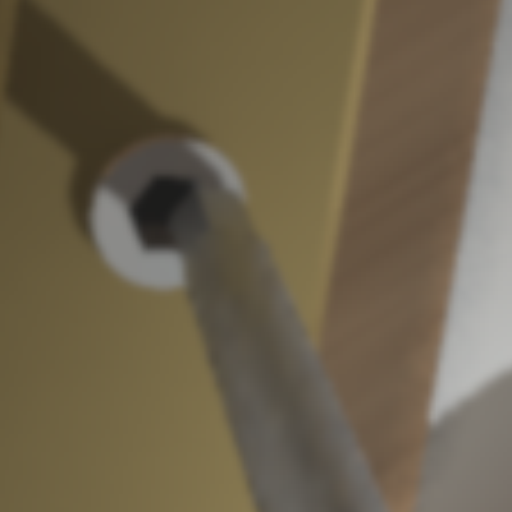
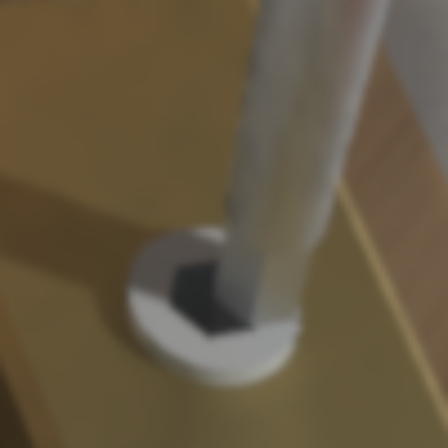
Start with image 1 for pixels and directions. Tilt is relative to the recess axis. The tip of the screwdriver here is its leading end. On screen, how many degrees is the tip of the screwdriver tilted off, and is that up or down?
5°, up
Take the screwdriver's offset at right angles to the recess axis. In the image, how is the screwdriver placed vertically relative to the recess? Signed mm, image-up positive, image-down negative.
-0.9 mm
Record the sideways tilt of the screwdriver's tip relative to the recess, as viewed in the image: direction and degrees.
Right, 4°
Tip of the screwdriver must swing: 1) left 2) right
1
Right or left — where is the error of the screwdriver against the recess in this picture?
Right
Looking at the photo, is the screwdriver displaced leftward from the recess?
No
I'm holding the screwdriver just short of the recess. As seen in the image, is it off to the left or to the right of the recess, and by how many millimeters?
To the right, 3.2 mm
